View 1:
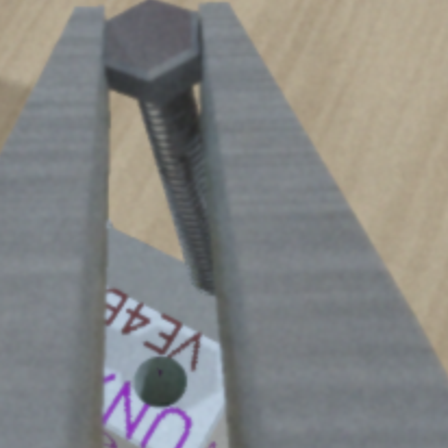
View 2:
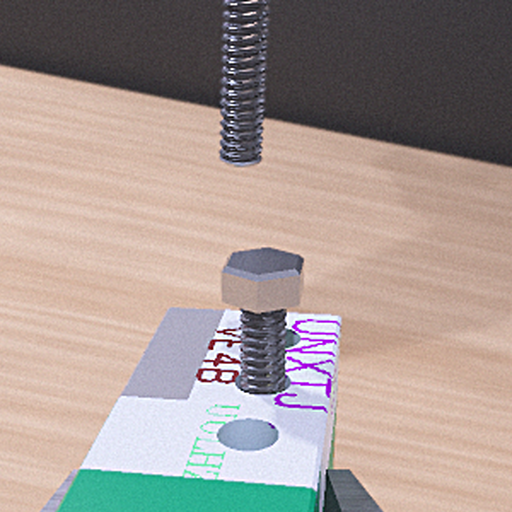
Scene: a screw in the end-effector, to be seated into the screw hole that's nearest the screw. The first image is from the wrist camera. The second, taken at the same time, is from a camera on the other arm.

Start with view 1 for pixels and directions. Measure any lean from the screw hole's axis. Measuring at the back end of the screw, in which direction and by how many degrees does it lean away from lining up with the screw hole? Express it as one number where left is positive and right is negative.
+6°
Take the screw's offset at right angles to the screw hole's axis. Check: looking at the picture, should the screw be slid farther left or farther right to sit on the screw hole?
Farther left
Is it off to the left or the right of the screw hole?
right
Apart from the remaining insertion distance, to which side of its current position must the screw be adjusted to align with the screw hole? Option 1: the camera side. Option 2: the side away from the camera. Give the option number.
1
